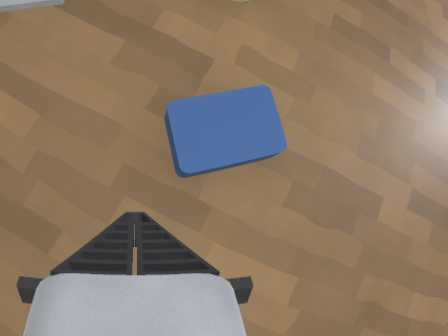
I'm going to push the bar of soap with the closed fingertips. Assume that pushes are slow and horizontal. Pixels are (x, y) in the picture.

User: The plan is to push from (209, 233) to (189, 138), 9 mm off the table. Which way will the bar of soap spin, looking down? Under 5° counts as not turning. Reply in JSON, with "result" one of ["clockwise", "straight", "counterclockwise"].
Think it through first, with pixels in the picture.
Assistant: In the picture, it goes mostly up.
The center of mass is at (224, 131).
The push's line passes left of the center of mass.
Pushing up, left of the center of mass, turns it clockwise.
Answer: {"result": "clockwise"}
